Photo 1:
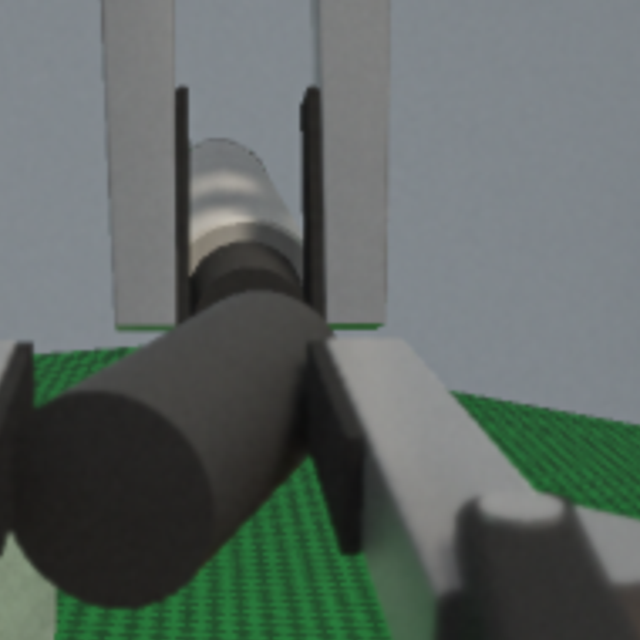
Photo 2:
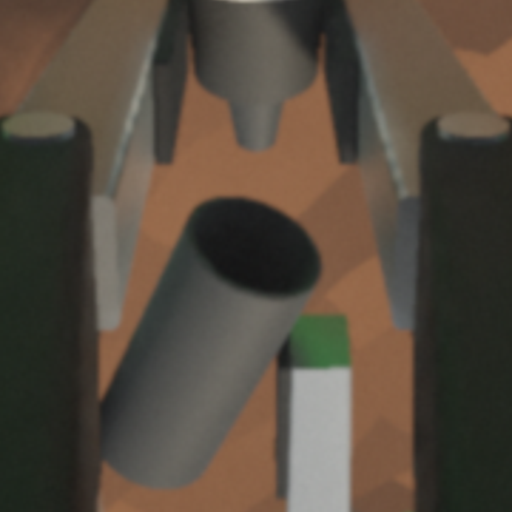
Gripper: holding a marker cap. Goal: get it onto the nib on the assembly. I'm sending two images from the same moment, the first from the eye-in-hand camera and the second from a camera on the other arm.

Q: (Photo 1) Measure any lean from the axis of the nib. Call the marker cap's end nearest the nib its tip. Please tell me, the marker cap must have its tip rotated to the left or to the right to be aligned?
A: To the left.
